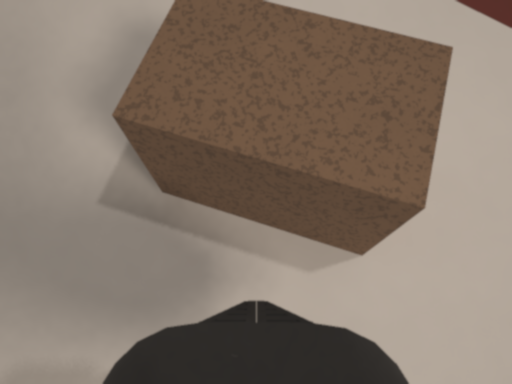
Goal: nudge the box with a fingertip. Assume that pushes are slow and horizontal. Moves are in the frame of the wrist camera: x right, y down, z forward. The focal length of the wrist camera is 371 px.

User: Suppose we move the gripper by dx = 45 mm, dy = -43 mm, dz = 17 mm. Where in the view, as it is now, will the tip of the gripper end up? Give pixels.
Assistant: [365, 201]

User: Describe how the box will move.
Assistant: It slides, and turns counterclockwise by about 15° (seen from above).

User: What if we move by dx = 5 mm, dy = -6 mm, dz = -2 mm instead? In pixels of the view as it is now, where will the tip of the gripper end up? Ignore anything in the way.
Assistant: [269, 305]

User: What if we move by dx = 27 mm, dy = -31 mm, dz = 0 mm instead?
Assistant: [330, 235]

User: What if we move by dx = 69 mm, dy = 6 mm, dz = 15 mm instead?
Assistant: [424, 321]
